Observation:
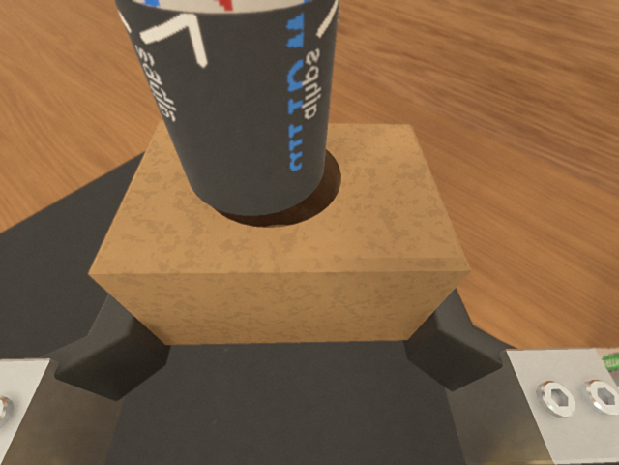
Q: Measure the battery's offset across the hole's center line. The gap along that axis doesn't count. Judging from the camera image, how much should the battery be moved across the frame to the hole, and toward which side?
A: 2.8 mm toward the right
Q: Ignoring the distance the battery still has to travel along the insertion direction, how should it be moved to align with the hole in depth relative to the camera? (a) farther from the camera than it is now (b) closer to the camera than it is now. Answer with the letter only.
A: b
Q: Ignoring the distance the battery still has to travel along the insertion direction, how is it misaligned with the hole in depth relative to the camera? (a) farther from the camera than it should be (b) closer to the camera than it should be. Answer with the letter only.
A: a
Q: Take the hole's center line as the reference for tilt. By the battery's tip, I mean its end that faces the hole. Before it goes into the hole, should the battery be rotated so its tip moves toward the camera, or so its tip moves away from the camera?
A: It should be rotated so its tip moves toward the camera.
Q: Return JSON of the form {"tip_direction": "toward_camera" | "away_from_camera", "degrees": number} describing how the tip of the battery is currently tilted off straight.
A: {"tip_direction": "away_from_camera", "degrees": 2}
